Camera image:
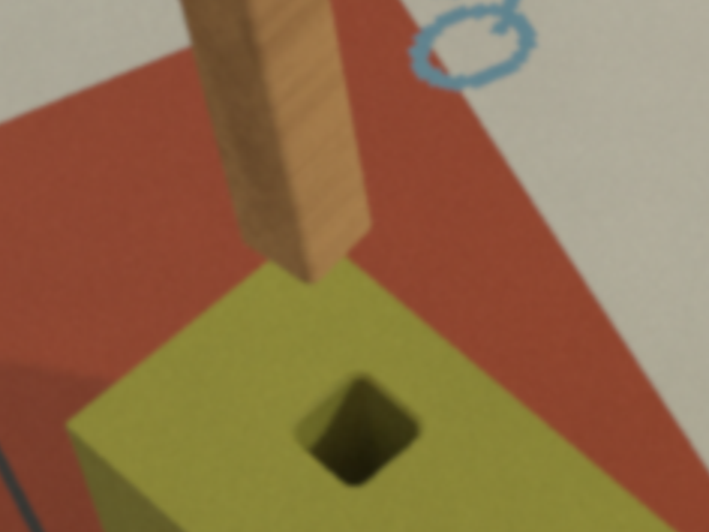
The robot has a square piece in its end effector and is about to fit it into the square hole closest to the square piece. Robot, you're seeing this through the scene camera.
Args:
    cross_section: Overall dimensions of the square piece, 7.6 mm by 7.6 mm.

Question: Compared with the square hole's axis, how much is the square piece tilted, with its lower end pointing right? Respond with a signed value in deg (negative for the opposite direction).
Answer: 1

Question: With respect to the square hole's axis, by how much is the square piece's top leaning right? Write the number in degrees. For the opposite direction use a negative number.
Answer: -1

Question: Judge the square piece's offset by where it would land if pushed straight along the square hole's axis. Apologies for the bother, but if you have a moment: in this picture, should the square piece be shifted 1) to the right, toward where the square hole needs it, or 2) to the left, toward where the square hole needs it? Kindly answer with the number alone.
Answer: 1

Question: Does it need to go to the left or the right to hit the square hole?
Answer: right

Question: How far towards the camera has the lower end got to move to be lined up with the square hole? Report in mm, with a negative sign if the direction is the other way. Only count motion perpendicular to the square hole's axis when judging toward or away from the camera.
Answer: 0.9

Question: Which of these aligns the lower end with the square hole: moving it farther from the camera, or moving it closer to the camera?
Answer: Closer

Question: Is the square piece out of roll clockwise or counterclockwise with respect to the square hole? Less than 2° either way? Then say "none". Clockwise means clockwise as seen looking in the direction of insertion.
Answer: Counterclockwise

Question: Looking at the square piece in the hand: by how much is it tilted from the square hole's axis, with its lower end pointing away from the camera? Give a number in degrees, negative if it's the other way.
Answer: 1
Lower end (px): (306,230)
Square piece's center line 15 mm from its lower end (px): (280,115)
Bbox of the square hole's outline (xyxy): [284, 369, 426, 491]
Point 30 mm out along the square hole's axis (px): (320,231)
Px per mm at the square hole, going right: 11.7
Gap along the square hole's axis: 29.1 mm
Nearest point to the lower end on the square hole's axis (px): (321,238)
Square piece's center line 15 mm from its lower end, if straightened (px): (284,112)
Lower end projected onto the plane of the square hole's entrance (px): (341,422)
